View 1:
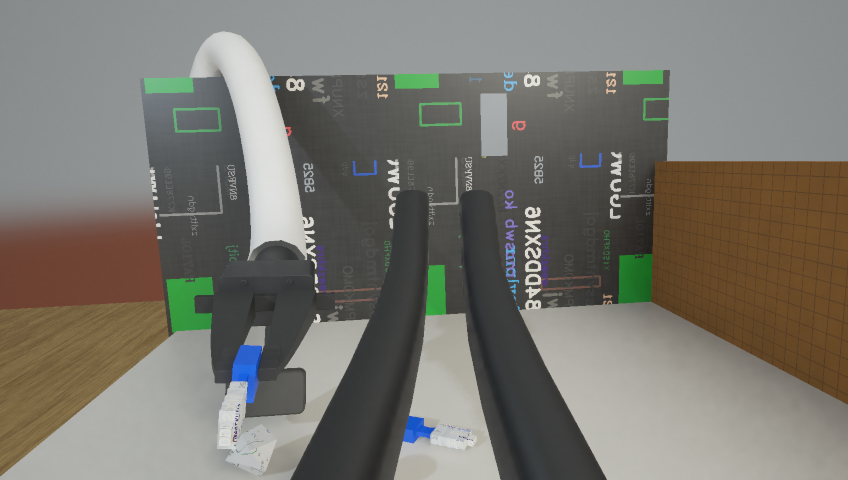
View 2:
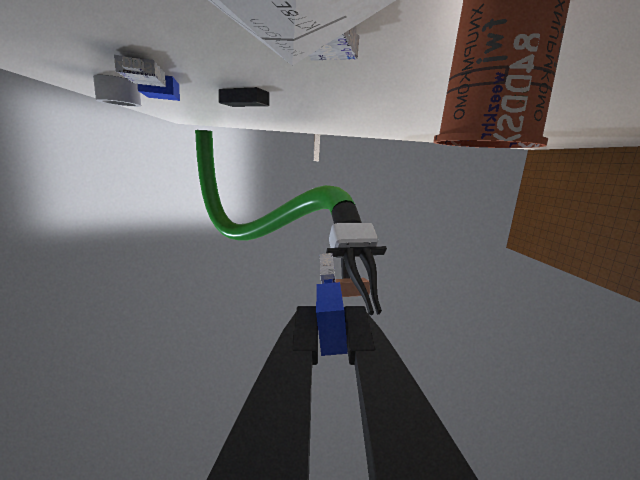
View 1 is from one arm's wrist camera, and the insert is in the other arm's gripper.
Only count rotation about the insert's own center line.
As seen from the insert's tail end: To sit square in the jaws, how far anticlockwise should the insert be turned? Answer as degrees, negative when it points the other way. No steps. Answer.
-6
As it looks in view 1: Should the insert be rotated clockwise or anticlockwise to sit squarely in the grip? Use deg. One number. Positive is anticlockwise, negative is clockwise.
+6
